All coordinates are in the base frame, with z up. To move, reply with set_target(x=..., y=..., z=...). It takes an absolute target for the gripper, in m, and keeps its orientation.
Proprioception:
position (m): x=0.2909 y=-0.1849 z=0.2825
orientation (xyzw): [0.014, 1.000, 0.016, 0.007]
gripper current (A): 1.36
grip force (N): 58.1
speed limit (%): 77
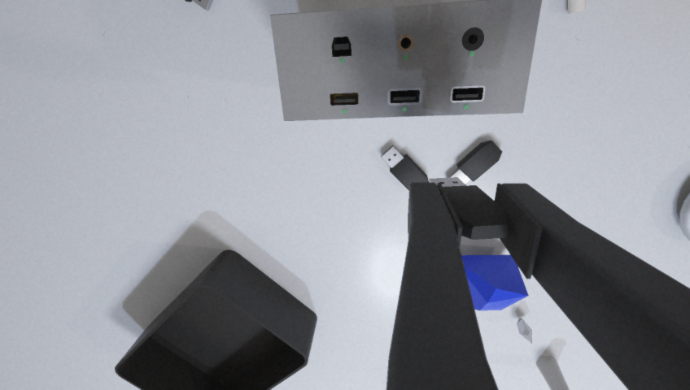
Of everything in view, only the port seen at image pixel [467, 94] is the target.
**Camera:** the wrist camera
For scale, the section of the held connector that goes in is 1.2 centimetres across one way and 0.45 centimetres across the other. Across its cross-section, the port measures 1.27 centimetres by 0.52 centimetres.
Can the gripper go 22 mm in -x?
set_target(x=0.2689, y=-0.1849, z=0.2825)

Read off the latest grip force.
58.1 N
